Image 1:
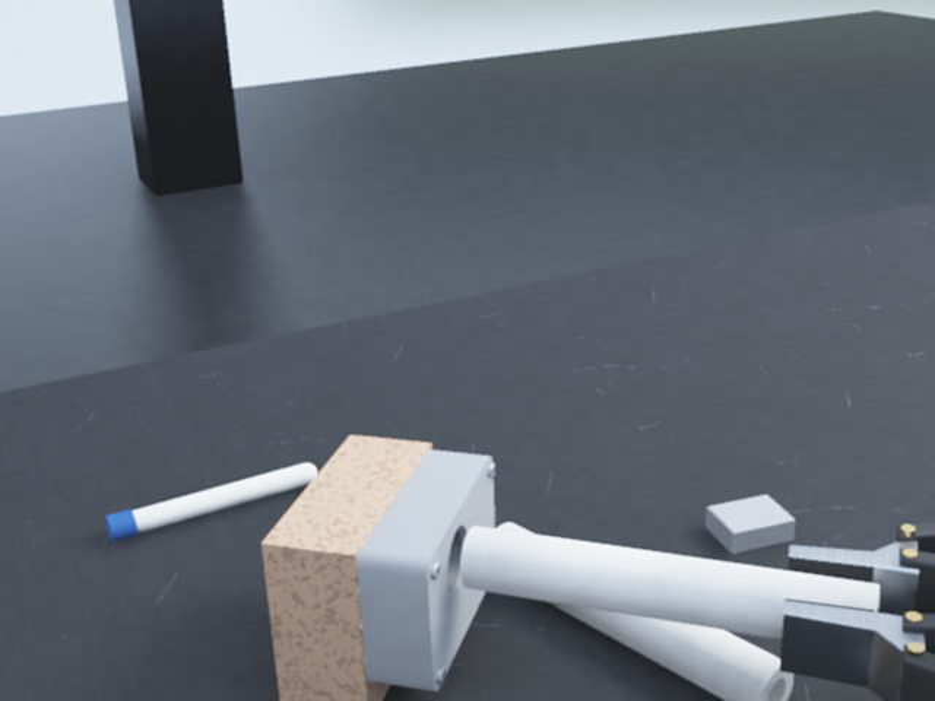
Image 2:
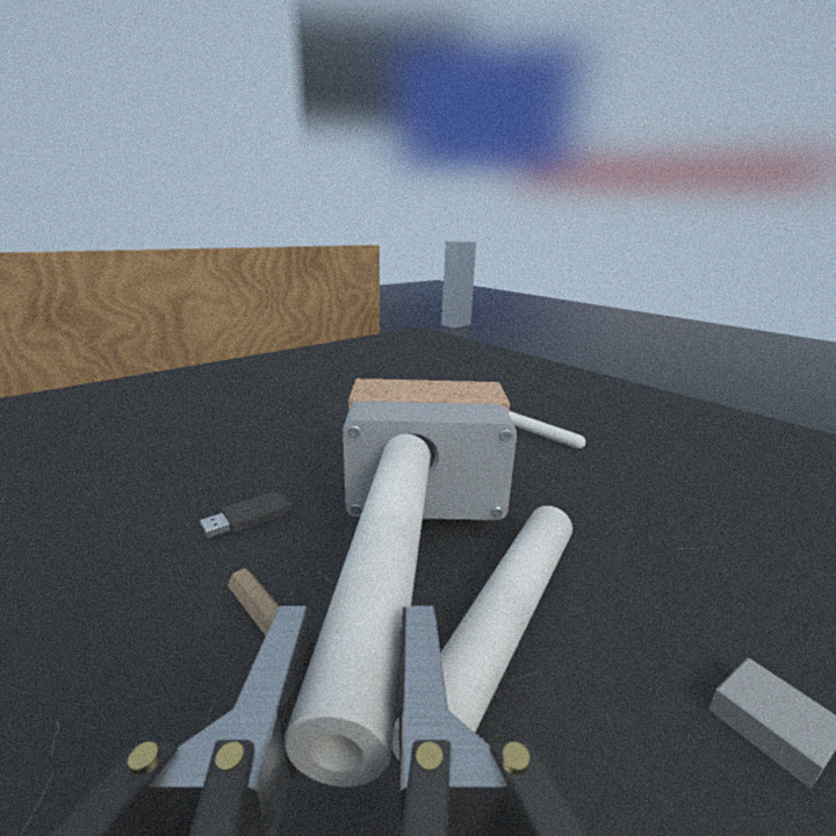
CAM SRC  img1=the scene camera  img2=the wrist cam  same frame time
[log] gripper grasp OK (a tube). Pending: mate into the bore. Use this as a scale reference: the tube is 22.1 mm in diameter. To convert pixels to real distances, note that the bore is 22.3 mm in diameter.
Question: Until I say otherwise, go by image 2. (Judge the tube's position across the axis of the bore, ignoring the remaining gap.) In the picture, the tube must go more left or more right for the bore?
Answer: More right

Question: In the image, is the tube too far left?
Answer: Yes

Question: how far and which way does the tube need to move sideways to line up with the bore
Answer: 2.8 mm right

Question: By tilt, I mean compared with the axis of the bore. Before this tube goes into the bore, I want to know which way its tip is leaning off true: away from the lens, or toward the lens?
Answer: Away from the lens

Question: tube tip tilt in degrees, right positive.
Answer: 5

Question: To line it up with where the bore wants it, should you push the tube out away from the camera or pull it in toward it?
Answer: Push out

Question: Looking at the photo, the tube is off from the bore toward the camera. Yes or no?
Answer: Yes
